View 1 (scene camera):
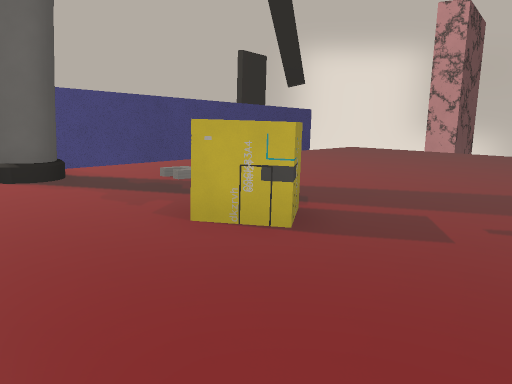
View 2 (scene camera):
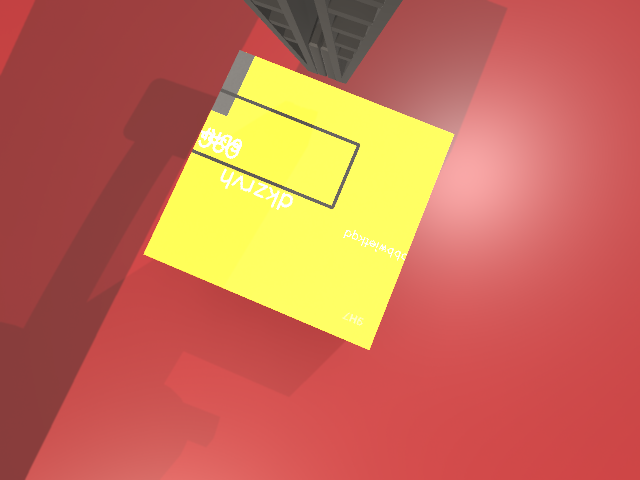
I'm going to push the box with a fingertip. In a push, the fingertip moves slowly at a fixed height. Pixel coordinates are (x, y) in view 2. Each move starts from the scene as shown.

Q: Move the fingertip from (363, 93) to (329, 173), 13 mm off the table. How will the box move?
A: It slides along with almost no turn.

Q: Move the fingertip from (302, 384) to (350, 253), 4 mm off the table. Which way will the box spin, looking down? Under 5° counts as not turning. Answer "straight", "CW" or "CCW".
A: CCW

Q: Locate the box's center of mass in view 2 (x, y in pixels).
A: (305, 215)

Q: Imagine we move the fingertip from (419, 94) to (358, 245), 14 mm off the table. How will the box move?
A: It slides, and turns clockwise by about 30° (seen from above).

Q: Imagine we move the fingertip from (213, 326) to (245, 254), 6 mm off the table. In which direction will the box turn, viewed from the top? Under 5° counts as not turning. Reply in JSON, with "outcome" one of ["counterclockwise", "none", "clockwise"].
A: {"outcome": "clockwise"}

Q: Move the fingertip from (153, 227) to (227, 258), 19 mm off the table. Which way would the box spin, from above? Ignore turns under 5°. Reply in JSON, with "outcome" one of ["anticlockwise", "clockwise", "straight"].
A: {"outcome": "anticlockwise"}

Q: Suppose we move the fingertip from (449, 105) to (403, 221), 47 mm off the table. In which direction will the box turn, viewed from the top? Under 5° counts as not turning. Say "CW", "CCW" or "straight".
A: CW

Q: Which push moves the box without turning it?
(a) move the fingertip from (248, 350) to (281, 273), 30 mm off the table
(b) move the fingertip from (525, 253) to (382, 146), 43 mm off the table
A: (a)
